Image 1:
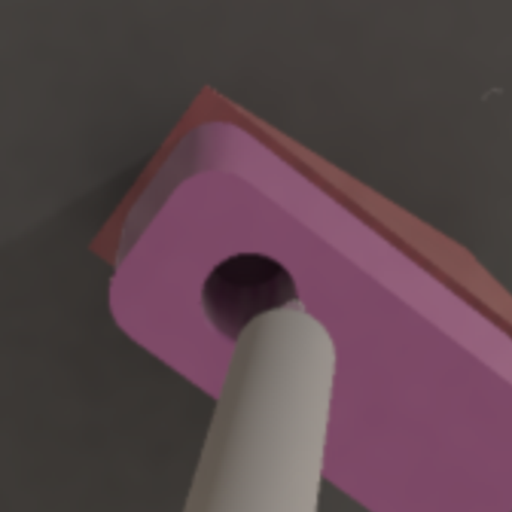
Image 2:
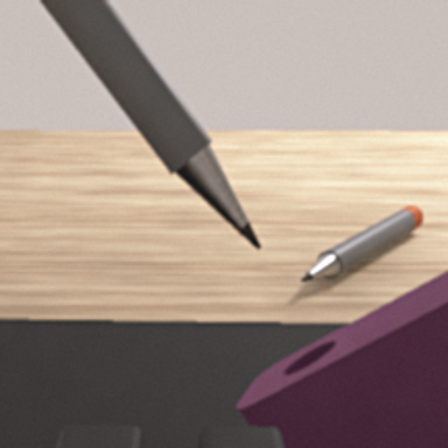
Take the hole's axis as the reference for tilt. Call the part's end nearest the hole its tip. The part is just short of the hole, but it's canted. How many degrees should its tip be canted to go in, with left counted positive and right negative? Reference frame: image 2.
+5°
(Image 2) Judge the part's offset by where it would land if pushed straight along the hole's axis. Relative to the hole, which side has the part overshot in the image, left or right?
Right
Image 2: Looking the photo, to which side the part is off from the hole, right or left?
Right
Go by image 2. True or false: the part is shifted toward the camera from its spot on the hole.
False
